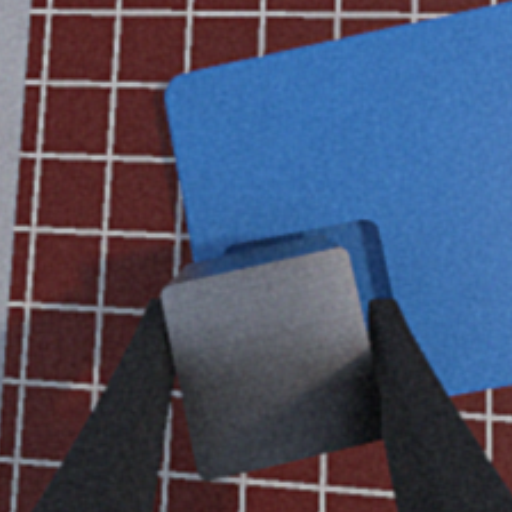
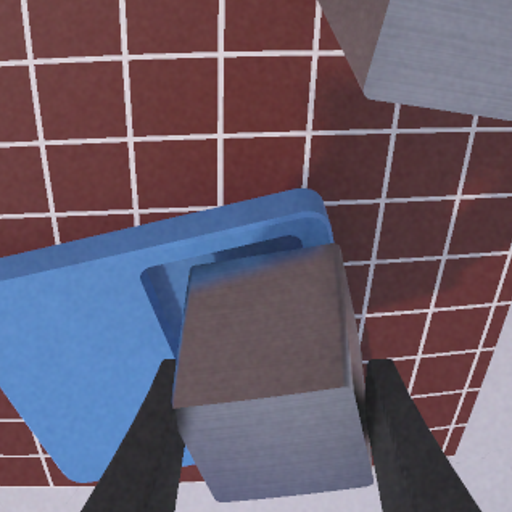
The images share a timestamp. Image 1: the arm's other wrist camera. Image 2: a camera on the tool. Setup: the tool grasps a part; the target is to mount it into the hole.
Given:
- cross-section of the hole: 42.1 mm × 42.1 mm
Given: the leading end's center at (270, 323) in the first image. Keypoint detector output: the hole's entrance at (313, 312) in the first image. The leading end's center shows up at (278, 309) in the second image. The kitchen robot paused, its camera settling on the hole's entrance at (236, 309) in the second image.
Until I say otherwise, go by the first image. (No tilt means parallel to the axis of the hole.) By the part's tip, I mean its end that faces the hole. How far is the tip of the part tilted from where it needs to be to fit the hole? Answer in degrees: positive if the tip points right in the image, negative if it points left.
-8°
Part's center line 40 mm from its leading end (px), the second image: (277, 432)

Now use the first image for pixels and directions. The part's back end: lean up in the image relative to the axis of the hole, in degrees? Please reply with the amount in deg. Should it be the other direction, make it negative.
-1
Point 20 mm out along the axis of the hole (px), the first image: (307, 324)
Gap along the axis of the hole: 3.8 mm
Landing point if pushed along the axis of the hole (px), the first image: (271, 320)

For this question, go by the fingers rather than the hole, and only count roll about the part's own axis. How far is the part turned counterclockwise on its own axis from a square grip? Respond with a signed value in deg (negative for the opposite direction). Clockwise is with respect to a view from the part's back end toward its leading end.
12
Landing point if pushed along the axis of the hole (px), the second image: (276, 299)
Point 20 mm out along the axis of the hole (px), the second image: (243, 365)

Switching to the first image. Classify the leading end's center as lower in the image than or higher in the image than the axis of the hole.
Lower
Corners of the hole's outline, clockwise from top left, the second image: (136, 270), (300, 232), (324, 342), (181, 373)

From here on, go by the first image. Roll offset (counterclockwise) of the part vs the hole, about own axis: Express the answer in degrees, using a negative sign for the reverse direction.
1
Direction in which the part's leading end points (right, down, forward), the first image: [-0.01, 0.10, 1.00]

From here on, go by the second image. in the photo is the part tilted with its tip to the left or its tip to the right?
right

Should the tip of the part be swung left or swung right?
It should be swung left.
